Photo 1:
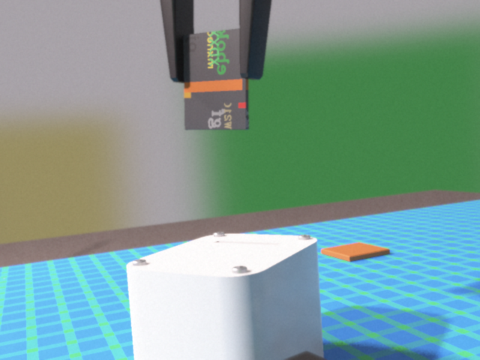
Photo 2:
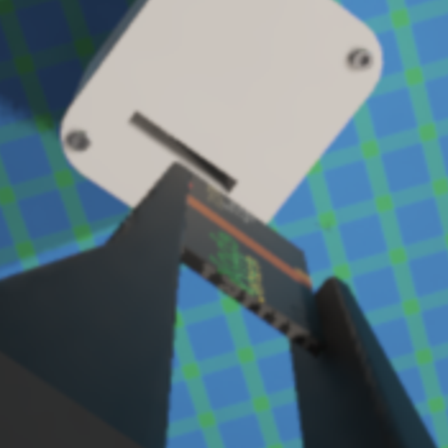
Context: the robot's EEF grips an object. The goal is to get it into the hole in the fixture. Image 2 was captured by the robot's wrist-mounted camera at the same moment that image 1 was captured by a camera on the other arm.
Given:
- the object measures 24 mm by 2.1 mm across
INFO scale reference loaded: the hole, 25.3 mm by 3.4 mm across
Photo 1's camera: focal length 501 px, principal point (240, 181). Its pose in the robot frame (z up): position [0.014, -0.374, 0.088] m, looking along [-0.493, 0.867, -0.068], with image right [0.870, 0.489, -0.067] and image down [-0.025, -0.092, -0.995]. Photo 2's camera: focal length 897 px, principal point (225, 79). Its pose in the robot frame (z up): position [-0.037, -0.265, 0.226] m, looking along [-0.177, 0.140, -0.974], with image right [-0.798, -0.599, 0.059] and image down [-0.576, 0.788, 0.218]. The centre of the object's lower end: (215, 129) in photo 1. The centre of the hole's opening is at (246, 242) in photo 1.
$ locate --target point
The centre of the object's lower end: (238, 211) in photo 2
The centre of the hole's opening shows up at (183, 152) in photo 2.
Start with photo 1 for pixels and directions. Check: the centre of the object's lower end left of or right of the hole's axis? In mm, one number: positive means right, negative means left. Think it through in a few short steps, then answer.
Leading end at (215, 129), hole at (246, 242)
Gap along the axis ≈ 39.6 mm
Pushed straight in, it lands at (224, 246)
Its miss has a component of 22.6 px left
Scale that way ≈ 2.91 px/mm
Offset = 22.6 / 2.91 = 7.8 mm
Final answer: -7.8
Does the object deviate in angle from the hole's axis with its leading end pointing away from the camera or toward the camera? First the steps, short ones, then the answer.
If it were straight, the object would be seen about 92° from end-on
It's seen about 90° from end-on
Its back end leans 92 - 90 = 2° toward the camera, so its leading end points away from the camera
Final answer: away
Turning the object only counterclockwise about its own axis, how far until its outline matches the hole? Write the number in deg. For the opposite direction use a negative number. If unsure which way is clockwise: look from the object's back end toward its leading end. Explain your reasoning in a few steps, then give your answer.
Across its leading end, its midline runs from (186, 129) to (247, 129)
Matched to the hole, that would run from (186, 129) to (247, 129)
So it's rolled about 0°
Final answer: 0
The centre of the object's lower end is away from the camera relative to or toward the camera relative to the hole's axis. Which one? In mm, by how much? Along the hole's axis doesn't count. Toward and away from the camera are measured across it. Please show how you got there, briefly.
Photo 1: leading end at (215, 129), hole at (246, 242)
Photo 2: leading end at (238, 211), hole at (183, 152)
Let g be the gap along the axis, d the offset away from photo 1's camera, and s the offset to the right in photo 1
s ≈ -7.8 mm
In photo 1 it looks 38.2 mm out along the axis: 0.98 g + 0.19 d = 38.2
In photo 2 it looks 9.6 mm out along the axis: 0.3 g + 0.95 d - 0.14 s = 9.6
Solving: g = 39.7 mm, d = -3.6 mm
Final answer: 3.6 mm toward
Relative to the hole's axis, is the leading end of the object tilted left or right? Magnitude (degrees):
4° left
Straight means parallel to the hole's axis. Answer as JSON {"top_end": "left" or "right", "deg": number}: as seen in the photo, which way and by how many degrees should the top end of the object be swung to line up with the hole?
{"top_end": "left", "deg": 4}
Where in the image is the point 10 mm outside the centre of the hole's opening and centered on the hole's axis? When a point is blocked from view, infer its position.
(244, 214)
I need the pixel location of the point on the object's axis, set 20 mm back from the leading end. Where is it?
(215, 69)
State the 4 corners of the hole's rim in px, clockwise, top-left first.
(213, 242), (218, 240), (281, 243), (277, 245)
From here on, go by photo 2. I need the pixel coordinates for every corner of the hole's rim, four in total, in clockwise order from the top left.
(136, 109), (238, 181), (228, 194), (126, 123)
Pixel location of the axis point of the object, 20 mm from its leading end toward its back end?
(241, 259)
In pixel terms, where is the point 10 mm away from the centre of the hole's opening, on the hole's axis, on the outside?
(183, 168)
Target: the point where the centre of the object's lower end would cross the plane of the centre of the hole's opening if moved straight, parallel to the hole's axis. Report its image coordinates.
(223, 139)
